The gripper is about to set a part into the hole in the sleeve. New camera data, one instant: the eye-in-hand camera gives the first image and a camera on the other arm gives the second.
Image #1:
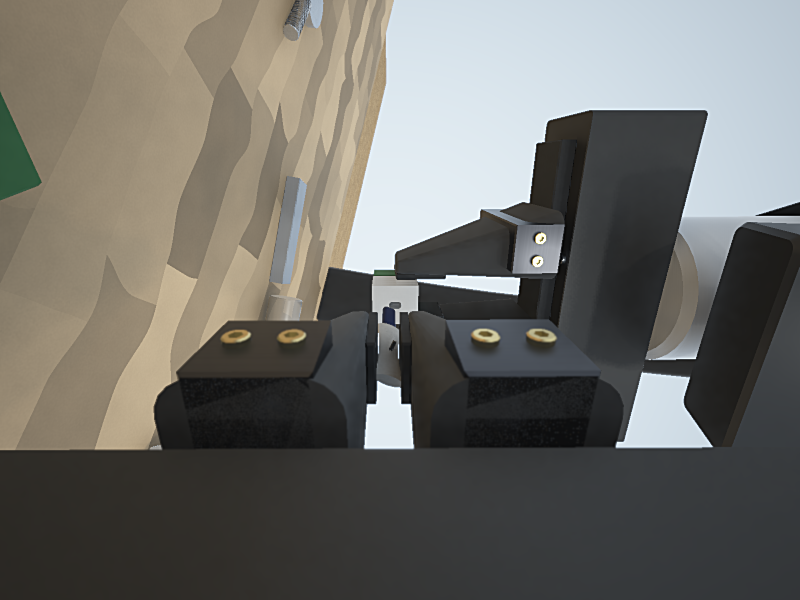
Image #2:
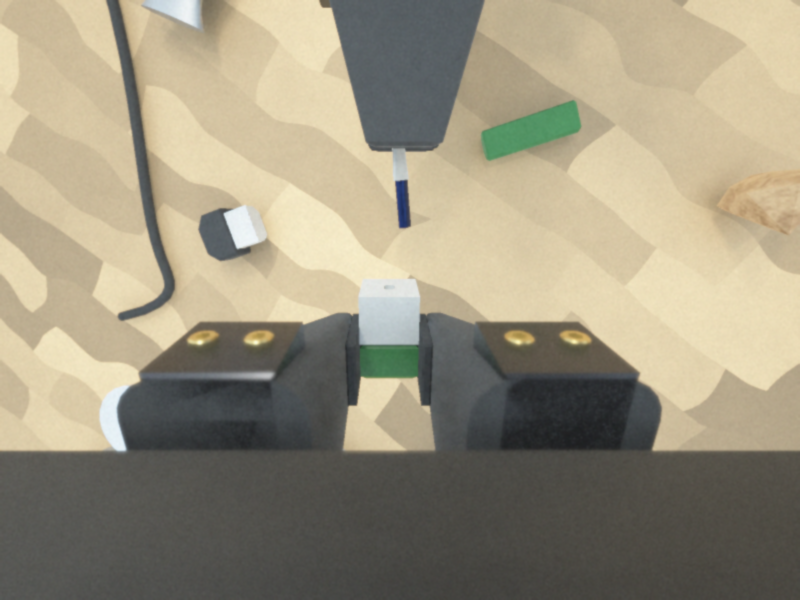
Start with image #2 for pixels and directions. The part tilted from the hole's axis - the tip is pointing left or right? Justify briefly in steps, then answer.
Tip at x=405, y=227
10 mm back along its center line: x=401, y=188
If it were straight, that would be at x=405, y=188
The difference has a component of 3.6 px left
At about 3.85 px/mm, that's 3.6 / 3.85 = 0.9 mm
Its tail end leans asin(0.9 / 10) = 5° that way, so its tip points right
Answer: right
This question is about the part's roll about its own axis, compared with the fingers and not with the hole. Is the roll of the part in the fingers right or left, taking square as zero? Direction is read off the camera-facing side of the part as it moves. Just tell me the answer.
left
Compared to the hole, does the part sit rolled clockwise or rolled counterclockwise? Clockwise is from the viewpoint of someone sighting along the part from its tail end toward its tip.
clockwise
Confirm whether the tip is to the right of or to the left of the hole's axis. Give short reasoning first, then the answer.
Tip at x=405, y=227, hole at x=389, y=287
Gap along the axis ≈ 16.0 mm
Pushed straight in, it lands at x=404, y=284
Its miss has a component of 15.2 px right
Scale that way ≈ 3.6 px/mm
Offset = 15.2 / 3.6 = 4.2 mm
Answer: right
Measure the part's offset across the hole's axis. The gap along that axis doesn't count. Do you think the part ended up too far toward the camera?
No
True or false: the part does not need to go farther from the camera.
True
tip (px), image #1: x=388, y=310
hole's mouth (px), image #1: x=395, y=305
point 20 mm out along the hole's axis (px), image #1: x=396, y=327
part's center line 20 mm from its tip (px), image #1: x=388, y=342
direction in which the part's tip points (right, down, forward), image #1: [0.00, -0.42, 0.91]
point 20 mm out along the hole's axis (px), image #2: x=389, y=212
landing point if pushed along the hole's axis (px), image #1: x=388, y=294
